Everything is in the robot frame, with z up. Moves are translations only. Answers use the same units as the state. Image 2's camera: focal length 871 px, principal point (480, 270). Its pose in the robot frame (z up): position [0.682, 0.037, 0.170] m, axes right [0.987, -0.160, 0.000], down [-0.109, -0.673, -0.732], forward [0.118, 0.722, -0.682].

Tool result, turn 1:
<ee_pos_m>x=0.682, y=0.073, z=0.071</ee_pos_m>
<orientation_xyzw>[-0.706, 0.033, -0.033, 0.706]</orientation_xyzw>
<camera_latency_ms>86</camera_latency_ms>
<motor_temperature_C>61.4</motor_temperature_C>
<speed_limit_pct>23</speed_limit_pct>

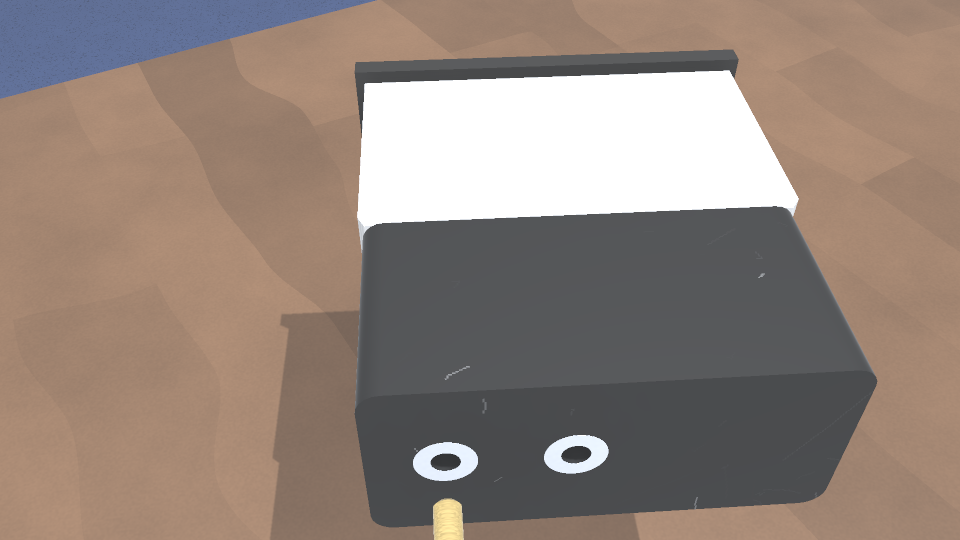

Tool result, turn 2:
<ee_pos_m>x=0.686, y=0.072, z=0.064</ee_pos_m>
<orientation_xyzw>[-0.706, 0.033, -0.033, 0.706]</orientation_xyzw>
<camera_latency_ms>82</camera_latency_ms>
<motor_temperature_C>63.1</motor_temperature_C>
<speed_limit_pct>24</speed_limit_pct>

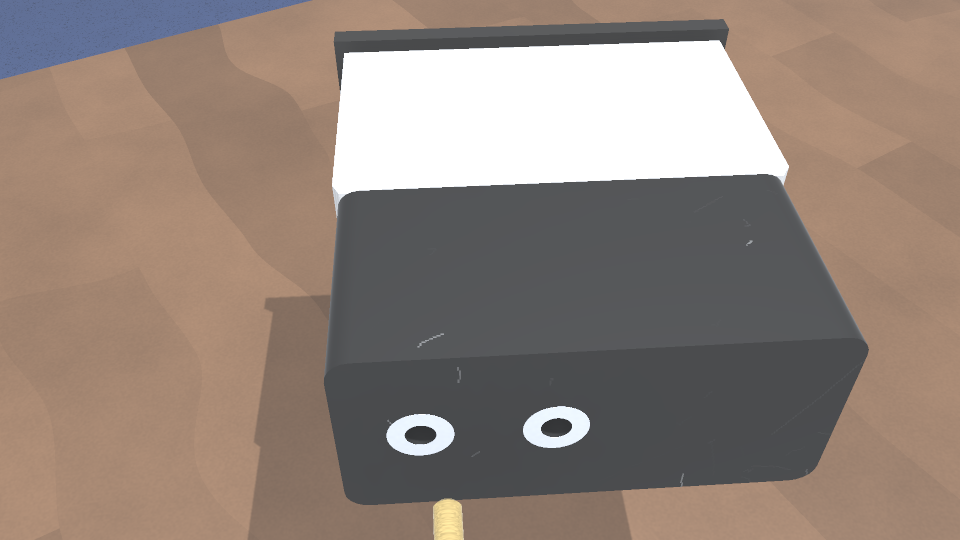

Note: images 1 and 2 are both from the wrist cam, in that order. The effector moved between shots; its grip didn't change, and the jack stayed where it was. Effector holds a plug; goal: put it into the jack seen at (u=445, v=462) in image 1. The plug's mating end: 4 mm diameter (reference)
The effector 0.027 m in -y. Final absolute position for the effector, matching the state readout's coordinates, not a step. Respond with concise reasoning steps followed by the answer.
Now at x=0.686, y=0.072, z=0.064
Move by x=0.000, y=-0.027, z=0.000
x: 0.686 + 0.000 = 0.686
y: 0.072 - 0.027 = 0.045
z: 0.064 + 0.000 = 0.064
Answer: x=0.686, y=0.045, z=0.064
